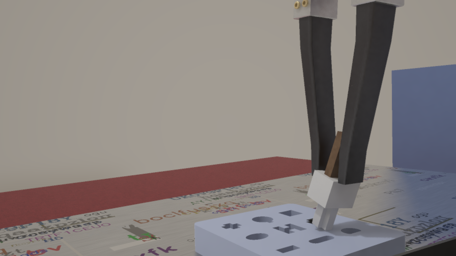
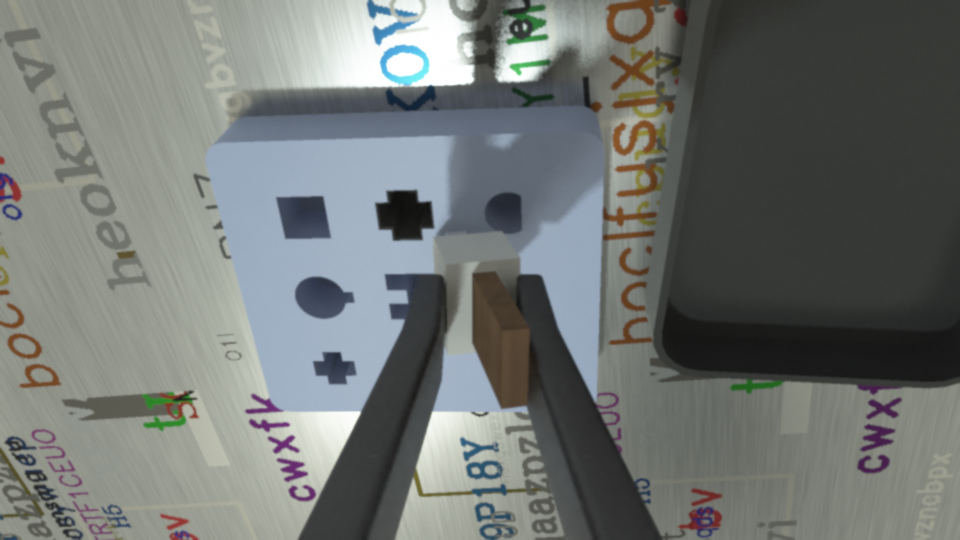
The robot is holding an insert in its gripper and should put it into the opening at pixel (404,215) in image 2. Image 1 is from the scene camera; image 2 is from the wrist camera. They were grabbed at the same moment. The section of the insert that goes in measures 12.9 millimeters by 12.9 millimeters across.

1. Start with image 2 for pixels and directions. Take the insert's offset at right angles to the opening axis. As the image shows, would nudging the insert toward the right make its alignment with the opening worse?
Yes

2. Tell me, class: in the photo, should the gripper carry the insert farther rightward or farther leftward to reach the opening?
It should carry it farther leftward.

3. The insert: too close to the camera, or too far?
Too far

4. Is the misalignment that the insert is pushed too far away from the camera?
Yes

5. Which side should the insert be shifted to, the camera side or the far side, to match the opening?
The camera side, 6.4 mm.

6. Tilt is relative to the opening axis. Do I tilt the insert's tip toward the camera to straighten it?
Yes.

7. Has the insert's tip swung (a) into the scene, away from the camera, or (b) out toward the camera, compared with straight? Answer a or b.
a

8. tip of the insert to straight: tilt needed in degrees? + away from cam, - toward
-12°

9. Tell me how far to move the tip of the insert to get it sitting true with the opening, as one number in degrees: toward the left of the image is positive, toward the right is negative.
-14°

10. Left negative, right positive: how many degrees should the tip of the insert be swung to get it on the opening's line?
14°

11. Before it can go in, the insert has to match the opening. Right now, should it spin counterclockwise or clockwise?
counterclockwise

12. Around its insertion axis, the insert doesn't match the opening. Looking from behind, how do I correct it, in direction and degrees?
Counter-clockwise by 4°
